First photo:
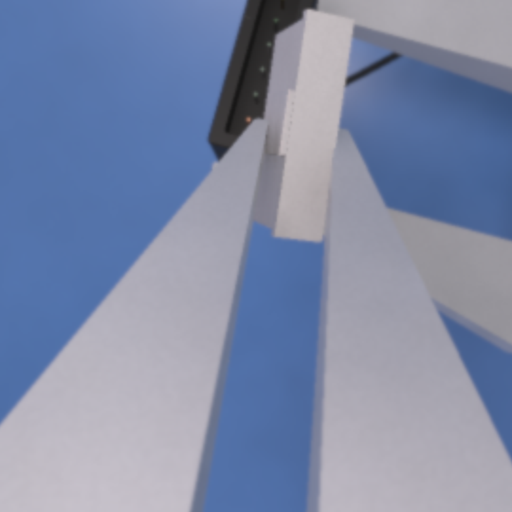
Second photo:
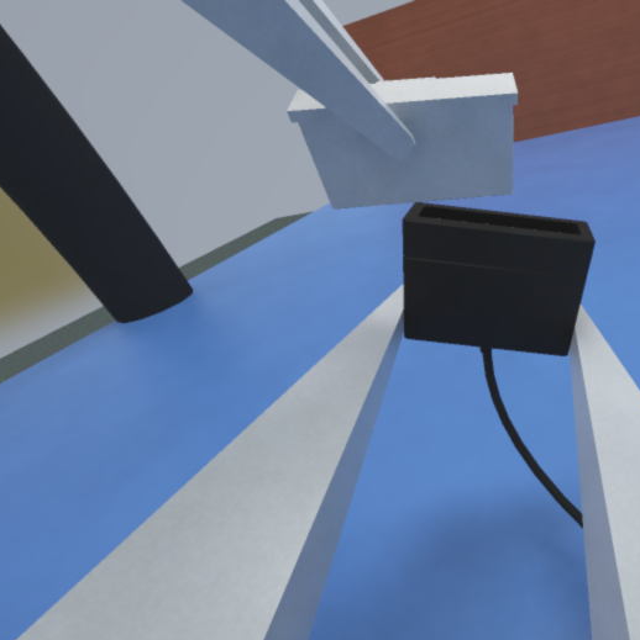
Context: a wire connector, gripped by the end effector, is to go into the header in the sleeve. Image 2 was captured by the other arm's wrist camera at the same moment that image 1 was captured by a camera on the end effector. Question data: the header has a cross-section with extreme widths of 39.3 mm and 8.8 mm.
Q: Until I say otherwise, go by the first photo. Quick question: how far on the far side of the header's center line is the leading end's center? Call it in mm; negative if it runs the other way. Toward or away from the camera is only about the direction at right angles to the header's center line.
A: -19.1
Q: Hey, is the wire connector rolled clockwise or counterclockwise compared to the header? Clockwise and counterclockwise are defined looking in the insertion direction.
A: counterclockwise
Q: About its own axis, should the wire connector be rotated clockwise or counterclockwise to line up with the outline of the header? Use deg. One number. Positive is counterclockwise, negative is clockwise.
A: -8
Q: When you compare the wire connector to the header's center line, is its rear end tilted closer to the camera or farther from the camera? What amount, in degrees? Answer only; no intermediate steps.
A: closer, 13°
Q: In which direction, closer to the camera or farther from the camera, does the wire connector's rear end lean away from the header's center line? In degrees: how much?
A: closer, 13°
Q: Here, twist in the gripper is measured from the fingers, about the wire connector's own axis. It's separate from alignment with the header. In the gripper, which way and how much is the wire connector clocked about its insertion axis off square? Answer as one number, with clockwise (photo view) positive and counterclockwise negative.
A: 2°
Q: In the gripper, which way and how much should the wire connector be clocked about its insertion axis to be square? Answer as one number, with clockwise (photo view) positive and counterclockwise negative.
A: -2°
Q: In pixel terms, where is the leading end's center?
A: (281, 129)
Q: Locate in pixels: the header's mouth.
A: (265, 54)
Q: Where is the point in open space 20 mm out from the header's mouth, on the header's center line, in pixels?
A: (263, 18)
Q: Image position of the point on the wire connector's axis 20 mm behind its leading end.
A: (313, 127)
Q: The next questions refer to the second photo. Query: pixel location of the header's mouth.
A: (500, 220)
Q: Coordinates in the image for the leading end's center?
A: (423, 191)
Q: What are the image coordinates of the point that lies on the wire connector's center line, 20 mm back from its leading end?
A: (404, 94)
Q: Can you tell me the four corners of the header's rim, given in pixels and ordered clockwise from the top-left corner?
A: (424, 205), (577, 223), (581, 235), (417, 216)
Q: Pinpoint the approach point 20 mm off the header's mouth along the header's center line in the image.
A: (510, 131)
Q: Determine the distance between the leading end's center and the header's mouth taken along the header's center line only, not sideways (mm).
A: 7.0 mm
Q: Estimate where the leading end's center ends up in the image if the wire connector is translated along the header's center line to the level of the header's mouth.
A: (423, 222)
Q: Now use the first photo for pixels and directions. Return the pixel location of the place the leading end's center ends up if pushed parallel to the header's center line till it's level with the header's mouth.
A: (282, 137)
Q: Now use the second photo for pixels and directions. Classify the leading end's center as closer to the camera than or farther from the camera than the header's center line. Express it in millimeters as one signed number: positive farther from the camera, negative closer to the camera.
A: -6.7
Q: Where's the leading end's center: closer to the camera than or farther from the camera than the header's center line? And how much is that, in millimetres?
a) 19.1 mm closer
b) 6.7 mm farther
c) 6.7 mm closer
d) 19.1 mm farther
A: c
